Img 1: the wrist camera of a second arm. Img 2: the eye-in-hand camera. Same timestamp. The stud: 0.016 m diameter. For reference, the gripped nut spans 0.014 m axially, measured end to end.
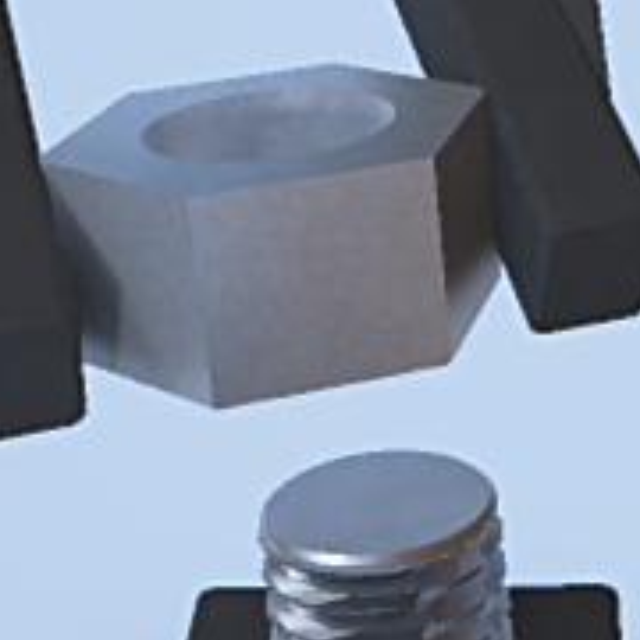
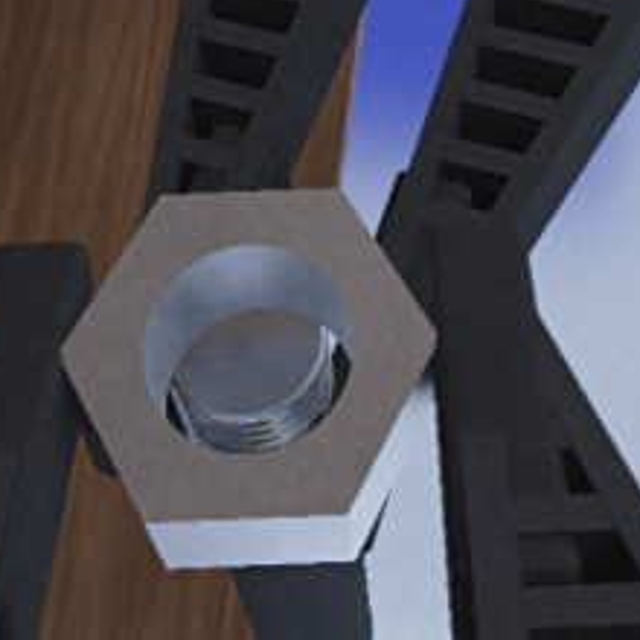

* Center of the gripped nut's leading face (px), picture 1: (291, 318)
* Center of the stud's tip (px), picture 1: (377, 500)
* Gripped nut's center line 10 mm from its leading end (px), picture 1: (274, 176)
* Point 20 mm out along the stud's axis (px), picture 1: (347, 205)
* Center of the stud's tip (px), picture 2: (243, 335)
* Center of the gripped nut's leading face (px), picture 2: (262, 402)
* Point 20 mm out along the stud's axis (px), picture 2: (221, 249)
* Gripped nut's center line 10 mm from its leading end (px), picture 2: (252, 361)
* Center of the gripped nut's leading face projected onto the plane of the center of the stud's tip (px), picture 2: (271, 437)
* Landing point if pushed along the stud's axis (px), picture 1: (306, 450)
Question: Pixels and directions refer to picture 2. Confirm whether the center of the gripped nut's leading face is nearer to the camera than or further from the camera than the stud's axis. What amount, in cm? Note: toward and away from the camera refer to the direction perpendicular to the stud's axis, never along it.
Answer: Nearer, 0.97 cm
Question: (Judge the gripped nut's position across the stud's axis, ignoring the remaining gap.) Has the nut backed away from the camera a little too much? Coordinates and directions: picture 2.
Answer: No
